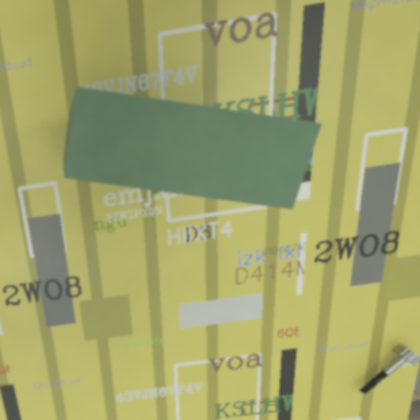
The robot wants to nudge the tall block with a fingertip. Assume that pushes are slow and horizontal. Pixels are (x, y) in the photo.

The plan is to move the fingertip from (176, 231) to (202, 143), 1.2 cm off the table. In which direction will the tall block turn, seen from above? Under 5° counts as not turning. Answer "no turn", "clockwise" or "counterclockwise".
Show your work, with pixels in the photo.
In the photo, it goes mostly up.
The center of mass is at (151, 149). Projected to the push's height, it's at (134, 148).
The push's line passes right of the center of mass.
Pushing up, right of the center of mass, turns it counterclockwise.
Answer: counterclockwise
